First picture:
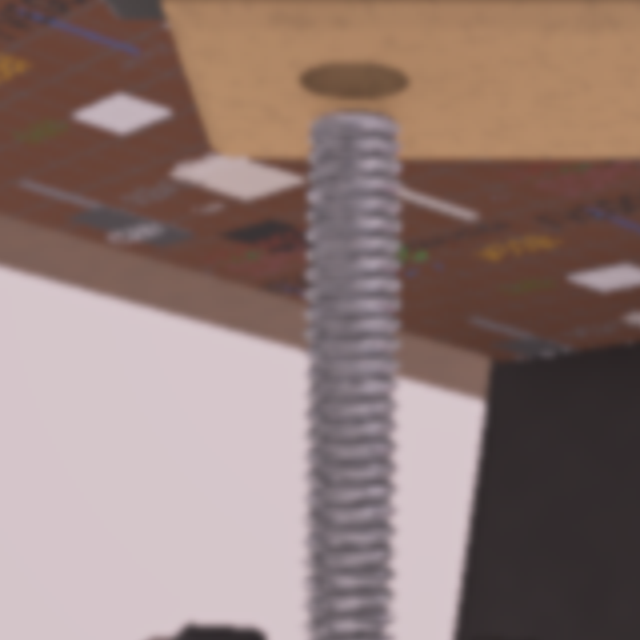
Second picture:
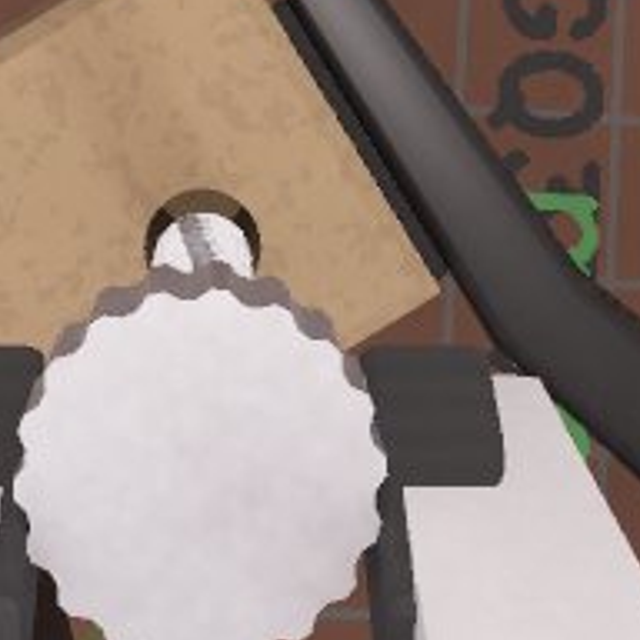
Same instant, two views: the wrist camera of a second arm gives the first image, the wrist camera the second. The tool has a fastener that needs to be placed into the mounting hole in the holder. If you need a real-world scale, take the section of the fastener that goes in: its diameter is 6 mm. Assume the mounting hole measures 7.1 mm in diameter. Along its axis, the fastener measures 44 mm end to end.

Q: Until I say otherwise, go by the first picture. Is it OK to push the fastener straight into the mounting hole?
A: Yes. It's lined up and straight, so slide it straight in.
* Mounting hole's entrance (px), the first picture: (354, 81)
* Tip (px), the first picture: (355, 123)
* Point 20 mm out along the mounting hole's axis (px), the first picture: (350, 388)
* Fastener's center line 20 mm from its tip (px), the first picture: (351, 435)
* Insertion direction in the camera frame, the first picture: [0.00, -0.96, 0.27]
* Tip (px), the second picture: (203, 260)
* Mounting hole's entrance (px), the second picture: (202, 247)
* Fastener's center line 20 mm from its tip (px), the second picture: (201, 336)
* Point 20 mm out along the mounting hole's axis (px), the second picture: (202, 321)
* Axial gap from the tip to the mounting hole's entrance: 2.9 mm
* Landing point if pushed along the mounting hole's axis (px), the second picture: (203, 251)
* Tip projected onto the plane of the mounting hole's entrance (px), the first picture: (355, 80)
